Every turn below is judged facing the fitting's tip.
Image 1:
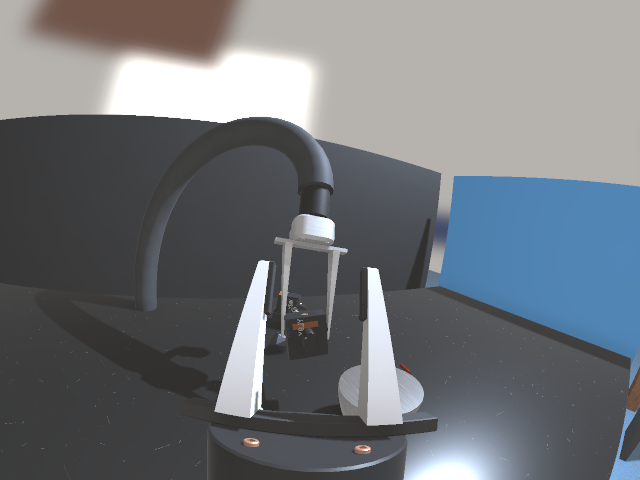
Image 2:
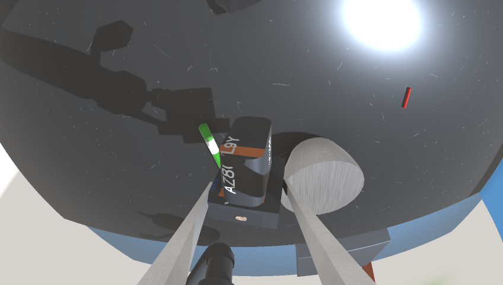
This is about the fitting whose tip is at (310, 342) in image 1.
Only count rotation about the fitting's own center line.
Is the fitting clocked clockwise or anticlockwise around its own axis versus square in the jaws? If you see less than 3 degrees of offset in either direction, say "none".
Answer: Anticlockwise
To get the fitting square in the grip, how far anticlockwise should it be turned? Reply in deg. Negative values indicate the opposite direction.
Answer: -14
